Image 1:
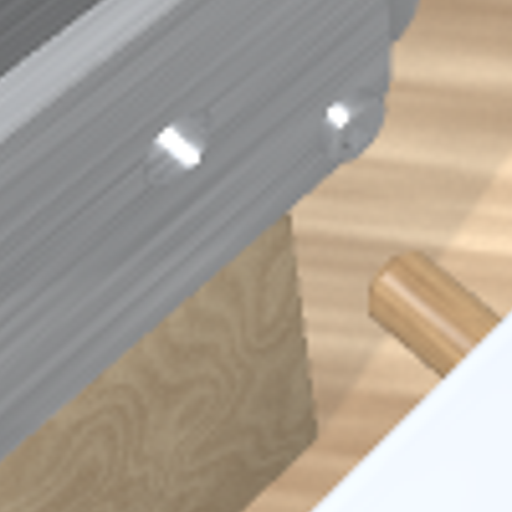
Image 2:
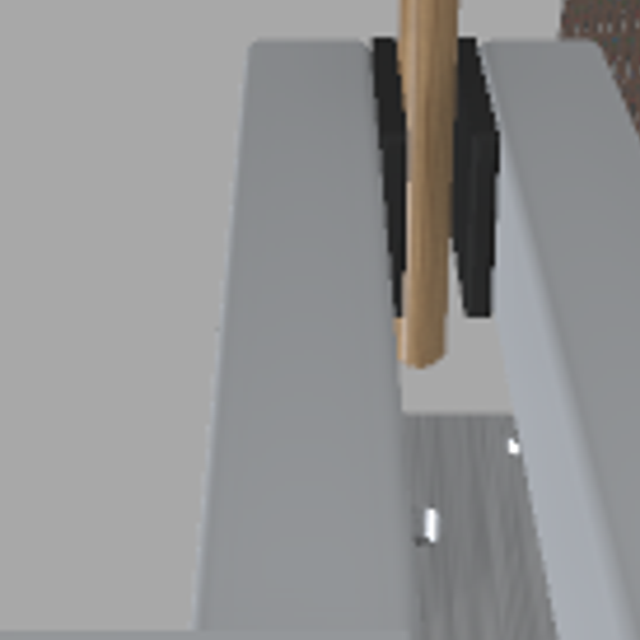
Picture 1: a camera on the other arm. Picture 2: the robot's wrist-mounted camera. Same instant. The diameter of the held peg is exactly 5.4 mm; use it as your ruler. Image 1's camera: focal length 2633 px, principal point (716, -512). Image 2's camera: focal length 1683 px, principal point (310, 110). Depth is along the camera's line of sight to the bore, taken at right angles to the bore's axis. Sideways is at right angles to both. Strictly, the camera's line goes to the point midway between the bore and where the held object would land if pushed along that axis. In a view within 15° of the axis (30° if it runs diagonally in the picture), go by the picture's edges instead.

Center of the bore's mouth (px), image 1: (177, 148)
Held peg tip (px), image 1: (387, 276)
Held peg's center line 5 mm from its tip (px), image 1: (439, 320)
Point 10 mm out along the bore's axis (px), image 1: (274, 231)
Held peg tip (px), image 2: (418, 358)
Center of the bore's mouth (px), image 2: (414, 525)
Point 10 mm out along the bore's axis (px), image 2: (416, 444)
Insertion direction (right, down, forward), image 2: [0.00, 0.91, 0.41]
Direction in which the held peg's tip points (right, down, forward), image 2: [0.00, 0.91, 0.41]
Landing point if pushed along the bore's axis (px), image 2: (413, 508)
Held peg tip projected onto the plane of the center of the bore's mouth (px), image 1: (207, 124)
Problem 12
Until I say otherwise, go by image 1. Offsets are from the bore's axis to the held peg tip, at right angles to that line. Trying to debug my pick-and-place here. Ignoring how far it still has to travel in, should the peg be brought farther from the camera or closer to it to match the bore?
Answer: Closer
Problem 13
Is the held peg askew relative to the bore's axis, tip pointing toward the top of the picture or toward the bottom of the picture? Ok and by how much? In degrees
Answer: 0 deg
